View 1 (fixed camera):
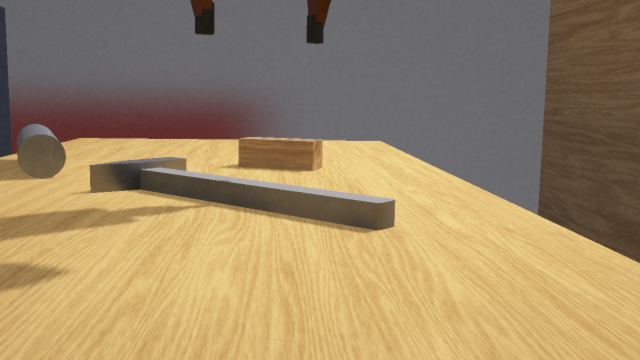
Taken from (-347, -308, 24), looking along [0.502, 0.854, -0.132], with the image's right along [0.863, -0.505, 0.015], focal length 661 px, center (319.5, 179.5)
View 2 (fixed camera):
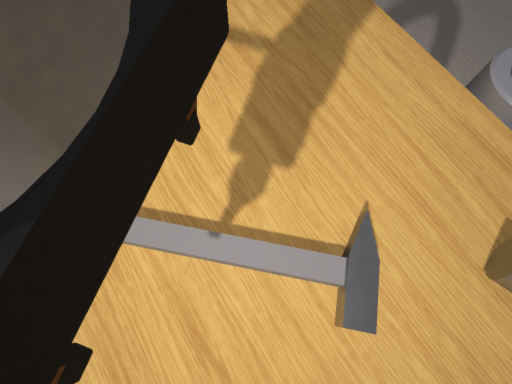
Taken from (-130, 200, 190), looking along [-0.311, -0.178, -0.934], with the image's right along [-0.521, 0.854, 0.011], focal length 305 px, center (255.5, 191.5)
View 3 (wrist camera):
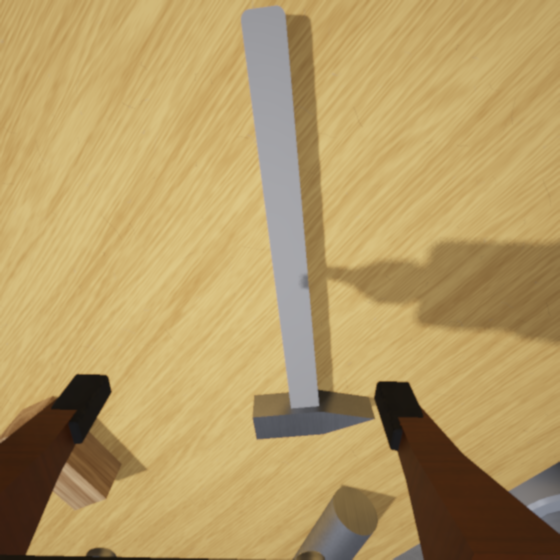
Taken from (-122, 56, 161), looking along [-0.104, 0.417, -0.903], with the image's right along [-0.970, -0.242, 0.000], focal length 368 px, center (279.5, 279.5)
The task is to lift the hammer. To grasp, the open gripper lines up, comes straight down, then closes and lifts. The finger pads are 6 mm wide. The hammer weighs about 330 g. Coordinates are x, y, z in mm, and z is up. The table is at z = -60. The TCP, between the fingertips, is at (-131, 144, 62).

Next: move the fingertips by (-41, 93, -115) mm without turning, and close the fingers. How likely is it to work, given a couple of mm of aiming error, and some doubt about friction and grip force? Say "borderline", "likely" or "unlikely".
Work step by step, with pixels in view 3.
Open fingertips: (224, 382) and (346, 385)
Their height above the table: 7 mm
Way in: clear.
The fingers overlap it by 10 mm from their tips.
Width at the pads: 21 mm
Once gripped, the pads press on it about 5° from head-on.
Weight: about 330 g
Center of mass: (300, 392), 6 mm horizontally from the middle of where it's gripped
The pads can hold that.
Answer: likely

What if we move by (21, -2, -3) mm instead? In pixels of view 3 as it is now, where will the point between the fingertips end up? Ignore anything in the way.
(186, 365)

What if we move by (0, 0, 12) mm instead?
(240, 413)

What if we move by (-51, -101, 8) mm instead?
(554, 114)

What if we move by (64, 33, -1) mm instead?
(55, 418)

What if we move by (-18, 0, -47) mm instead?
(290, 323)

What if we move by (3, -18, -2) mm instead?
(247, 340)

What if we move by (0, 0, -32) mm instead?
(250, 334)

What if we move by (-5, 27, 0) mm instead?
(240, 443)
